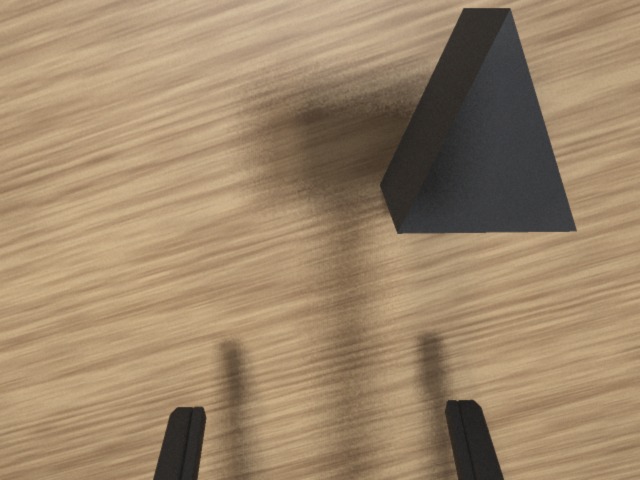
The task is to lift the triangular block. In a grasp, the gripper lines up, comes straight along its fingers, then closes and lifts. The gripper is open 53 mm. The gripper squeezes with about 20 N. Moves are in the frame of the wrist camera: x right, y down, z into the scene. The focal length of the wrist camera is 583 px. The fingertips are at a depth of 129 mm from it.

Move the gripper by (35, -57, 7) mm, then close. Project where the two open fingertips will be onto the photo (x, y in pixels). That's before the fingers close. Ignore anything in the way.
(361, 158) and (588, 152)

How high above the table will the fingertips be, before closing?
22 mm

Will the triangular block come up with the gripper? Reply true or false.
true
